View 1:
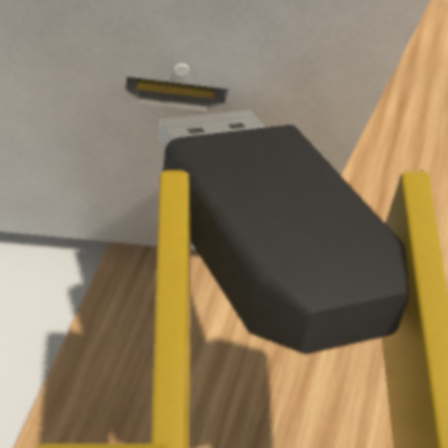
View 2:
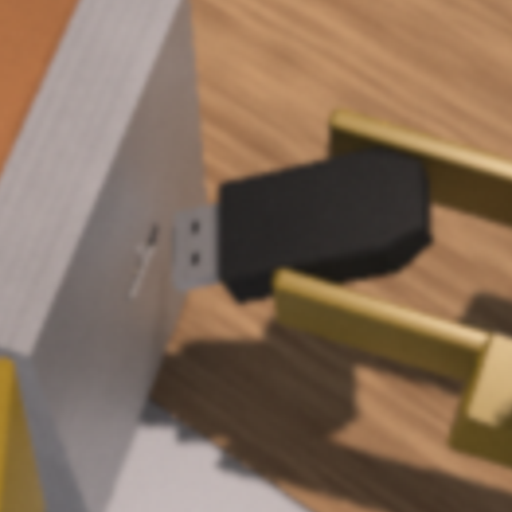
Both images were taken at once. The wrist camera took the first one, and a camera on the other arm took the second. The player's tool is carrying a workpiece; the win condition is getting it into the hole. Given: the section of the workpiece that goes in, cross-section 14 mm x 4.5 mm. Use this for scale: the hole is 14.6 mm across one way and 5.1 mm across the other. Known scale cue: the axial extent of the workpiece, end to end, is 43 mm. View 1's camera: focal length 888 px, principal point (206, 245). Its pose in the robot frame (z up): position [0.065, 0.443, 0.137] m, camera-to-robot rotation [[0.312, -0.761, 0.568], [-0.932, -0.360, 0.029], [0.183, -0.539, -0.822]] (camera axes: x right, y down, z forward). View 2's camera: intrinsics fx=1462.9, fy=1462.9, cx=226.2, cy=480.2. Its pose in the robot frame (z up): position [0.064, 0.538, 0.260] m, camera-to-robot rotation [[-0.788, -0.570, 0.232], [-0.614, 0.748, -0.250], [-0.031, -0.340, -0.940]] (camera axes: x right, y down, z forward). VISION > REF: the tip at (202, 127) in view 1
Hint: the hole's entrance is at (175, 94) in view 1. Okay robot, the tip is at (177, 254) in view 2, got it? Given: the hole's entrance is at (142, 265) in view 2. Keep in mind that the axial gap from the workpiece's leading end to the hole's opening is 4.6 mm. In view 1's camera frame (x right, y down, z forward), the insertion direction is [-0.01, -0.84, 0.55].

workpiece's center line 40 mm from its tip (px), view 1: (341, 306)
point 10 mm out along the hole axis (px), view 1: (174, 148)
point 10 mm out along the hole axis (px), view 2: (199, 281)
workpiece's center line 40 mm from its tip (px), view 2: (407, 206)
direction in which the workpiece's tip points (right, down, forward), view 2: [-0.93, 0.14, 0.34]
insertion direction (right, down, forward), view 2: [-0.95, -0.30, 0.14]
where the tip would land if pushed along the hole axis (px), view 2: (151, 247)
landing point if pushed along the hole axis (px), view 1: (202, 103)

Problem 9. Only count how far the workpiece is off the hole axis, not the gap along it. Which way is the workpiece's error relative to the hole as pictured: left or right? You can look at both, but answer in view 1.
Right

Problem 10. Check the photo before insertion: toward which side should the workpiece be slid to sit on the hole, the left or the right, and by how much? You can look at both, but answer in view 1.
The left, 3.9 mm

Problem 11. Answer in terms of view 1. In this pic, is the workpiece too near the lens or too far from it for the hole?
Too far

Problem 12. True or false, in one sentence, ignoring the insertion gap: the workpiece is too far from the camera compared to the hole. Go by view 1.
True, it is too far from the camera.

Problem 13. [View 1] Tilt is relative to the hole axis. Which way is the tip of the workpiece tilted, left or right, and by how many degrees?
Left, 22 degrees

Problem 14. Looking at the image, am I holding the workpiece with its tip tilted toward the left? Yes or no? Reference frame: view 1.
Yes

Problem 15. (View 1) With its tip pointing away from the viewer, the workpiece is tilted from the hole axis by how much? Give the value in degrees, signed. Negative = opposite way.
17

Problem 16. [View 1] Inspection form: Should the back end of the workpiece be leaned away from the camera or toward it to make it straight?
The back end should be leaned 17° away from the camera.

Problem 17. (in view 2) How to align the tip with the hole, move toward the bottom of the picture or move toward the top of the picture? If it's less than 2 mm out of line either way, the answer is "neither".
down

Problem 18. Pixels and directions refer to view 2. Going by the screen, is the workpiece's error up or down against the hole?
The error is up on the screen.
